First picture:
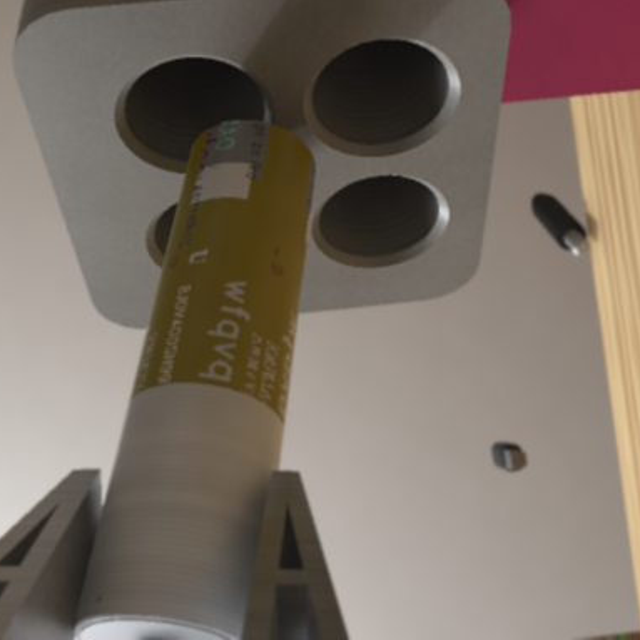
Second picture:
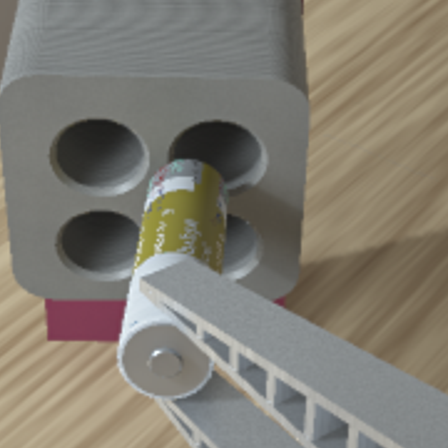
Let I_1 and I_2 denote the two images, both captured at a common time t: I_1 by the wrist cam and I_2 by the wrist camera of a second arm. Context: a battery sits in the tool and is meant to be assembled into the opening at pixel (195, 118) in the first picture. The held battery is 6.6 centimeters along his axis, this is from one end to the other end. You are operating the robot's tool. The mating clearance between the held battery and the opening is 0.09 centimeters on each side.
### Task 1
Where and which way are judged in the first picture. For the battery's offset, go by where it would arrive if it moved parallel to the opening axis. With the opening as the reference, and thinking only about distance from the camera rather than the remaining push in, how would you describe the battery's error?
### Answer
Further from the camera than the target

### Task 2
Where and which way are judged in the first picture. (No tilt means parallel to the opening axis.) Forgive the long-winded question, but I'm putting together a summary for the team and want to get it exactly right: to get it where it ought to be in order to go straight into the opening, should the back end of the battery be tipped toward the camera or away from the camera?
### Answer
Toward

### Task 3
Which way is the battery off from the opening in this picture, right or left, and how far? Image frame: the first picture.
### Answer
Right, 8.0 mm

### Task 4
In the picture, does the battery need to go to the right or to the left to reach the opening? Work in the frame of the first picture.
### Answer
It needs to go to the left.

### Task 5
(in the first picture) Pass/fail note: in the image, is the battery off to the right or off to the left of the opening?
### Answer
Off to the right

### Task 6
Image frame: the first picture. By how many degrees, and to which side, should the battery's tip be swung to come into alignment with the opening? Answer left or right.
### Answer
11 degrees, left

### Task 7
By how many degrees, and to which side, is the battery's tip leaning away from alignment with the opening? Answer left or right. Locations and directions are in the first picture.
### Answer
11 degrees, right
